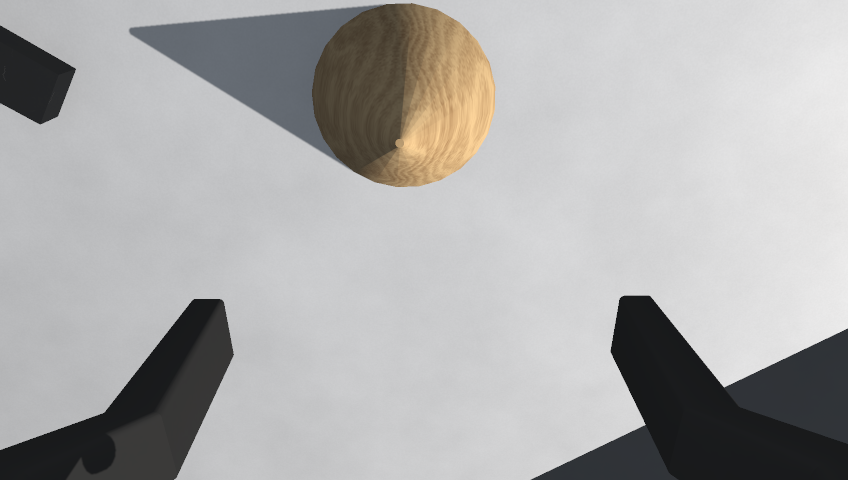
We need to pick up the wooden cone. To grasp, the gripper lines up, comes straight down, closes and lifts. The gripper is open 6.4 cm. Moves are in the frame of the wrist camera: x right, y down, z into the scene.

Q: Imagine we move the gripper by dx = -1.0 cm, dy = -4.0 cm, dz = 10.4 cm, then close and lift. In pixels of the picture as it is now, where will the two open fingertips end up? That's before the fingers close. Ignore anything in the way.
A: [303, 166] and [487, 164]

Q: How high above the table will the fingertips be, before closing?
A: 3.9 cm

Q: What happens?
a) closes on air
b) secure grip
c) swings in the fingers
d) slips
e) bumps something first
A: d

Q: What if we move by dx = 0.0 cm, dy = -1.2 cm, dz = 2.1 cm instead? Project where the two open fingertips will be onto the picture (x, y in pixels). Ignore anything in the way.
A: [264, 254] and [580, 252]

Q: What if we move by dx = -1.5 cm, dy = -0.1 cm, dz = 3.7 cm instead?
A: [215, 301] and [495, 298]

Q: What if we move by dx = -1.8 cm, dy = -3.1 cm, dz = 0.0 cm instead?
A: [119, 143] and [505, 140]

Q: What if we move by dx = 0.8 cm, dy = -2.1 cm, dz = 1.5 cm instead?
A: [297, 207] and [629, 205]

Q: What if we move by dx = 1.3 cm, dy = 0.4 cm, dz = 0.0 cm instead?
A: [304, 352] and [690, 349]

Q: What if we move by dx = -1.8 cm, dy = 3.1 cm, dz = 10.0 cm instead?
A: [275, 374] and [464, 372]

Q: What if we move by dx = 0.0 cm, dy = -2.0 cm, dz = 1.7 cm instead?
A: [258, 215] and [585, 212]
